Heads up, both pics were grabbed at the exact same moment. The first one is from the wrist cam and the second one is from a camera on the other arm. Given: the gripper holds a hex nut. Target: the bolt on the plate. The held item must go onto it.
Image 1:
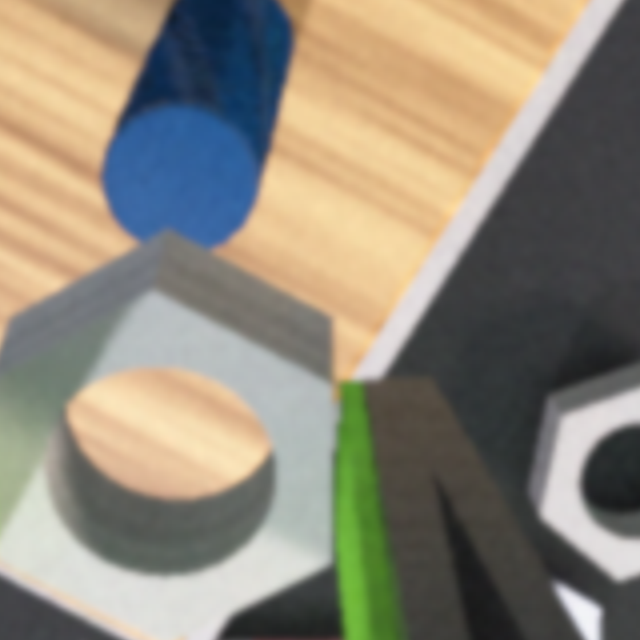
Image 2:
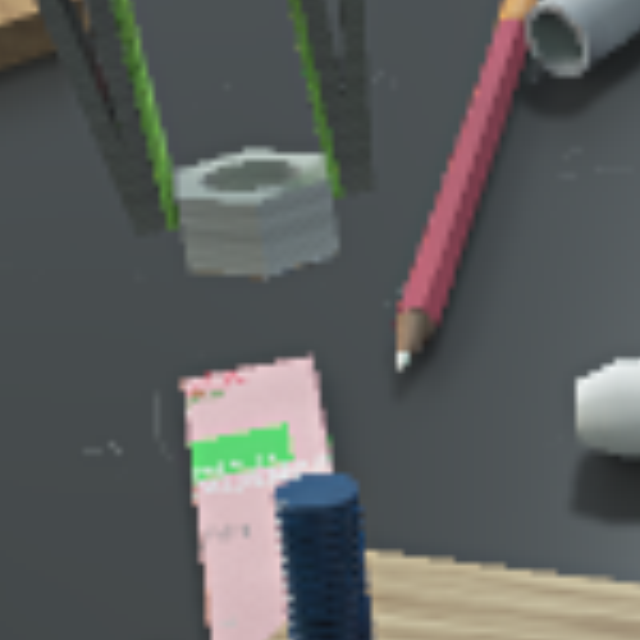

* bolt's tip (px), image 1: [179, 180]
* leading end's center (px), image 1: [174, 400]
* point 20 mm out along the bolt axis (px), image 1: [139, 297]
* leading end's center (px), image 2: [262, 250]
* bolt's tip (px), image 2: [315, 489]
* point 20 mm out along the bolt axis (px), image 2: [296, 323]
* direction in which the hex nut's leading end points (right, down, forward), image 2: [0.06, 0.89, 0.45]
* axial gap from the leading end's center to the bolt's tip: 27.8 mm
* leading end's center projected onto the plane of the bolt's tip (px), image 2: [290, 482]
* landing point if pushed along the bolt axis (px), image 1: [223, 220]
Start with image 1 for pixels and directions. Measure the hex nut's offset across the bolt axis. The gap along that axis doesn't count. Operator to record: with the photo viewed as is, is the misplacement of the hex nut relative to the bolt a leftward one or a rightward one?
Rightward
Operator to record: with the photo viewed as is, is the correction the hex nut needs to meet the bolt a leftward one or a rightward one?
Leftward
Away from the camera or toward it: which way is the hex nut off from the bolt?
away
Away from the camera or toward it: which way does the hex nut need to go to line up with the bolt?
toward
